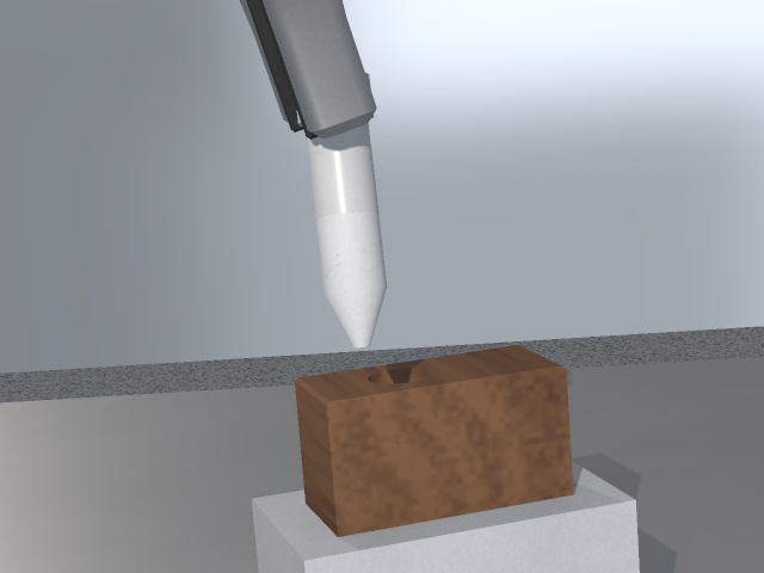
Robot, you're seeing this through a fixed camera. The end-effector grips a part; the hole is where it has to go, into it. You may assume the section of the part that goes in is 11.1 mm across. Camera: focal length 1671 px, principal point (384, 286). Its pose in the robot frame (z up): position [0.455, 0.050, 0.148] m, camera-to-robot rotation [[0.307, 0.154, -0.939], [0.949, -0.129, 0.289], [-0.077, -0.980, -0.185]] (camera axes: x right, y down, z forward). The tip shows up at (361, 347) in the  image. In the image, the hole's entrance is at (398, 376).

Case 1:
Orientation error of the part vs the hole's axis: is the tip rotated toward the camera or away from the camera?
Toward

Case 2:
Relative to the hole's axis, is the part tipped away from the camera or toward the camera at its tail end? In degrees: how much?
Away, 13°
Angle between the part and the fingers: 20°

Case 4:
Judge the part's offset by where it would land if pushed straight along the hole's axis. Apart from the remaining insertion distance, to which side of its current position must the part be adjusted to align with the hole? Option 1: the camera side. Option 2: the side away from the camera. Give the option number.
2

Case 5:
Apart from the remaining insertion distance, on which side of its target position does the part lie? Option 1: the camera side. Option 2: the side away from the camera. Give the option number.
1

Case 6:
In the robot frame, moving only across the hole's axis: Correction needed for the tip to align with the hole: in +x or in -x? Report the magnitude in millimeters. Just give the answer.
-x, 23.6 mm

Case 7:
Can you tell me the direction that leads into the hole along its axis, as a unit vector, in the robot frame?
[0.00, 0.00, -1.00]
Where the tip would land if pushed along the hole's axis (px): (367, 415)
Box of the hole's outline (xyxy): [367, 369, 428, 384]

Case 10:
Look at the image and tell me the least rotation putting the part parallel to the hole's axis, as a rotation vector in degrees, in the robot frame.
[2, 13, 0]

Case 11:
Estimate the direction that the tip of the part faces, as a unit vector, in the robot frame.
[0.23, -0.03, -0.97]
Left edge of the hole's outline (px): (367, 378)
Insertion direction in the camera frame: [0.08, 0.98, 0.19]

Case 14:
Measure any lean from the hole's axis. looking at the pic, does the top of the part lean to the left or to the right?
left

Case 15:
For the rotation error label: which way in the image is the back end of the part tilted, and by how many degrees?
Left, 2°
